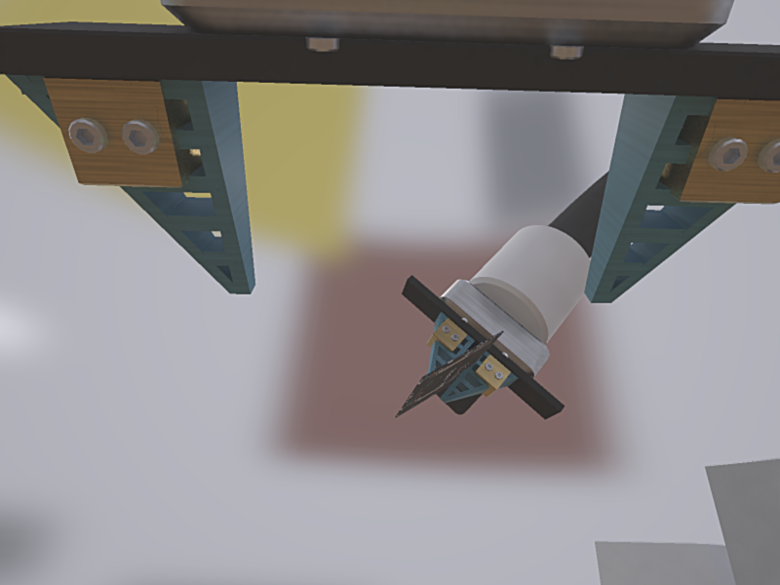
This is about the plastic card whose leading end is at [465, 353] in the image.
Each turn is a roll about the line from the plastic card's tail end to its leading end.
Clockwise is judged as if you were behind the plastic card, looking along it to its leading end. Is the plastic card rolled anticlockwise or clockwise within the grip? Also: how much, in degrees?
17° anticlockwise
